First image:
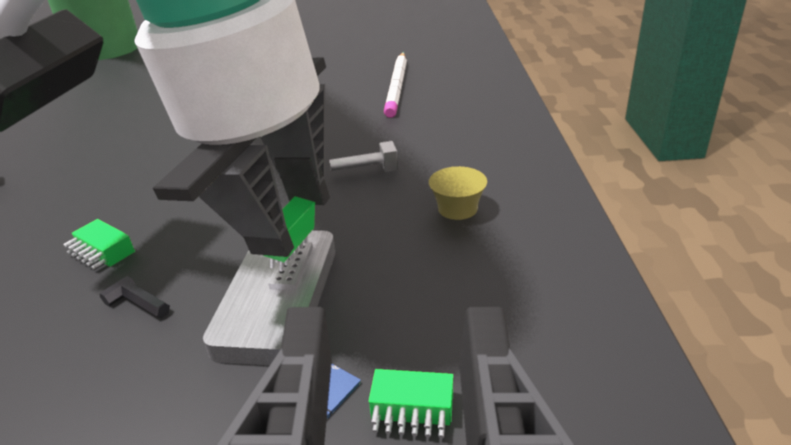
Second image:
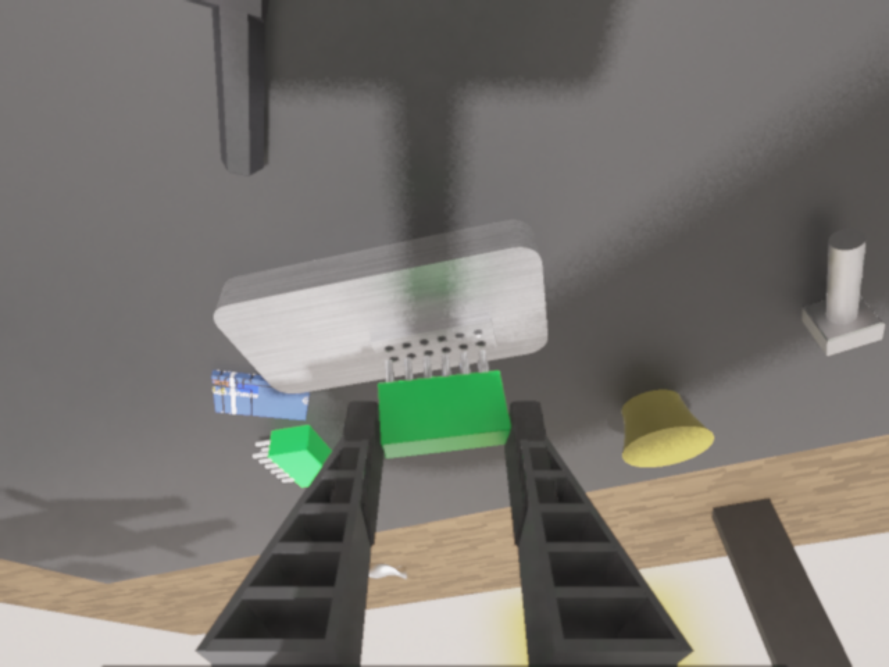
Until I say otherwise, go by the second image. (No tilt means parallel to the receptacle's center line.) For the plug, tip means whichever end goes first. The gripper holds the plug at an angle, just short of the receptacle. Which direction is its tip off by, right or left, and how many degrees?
Left, 3.9 degrees
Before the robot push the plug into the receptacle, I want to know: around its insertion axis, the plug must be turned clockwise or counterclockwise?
Counterclockwise
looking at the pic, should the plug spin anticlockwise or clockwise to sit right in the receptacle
anticlockwise
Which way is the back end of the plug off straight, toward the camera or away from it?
Away from the camera, by 8.9°.
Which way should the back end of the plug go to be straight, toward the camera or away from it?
Toward the camera, by 8.9°.
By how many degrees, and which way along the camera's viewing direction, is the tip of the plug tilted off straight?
8.9° toward the camera
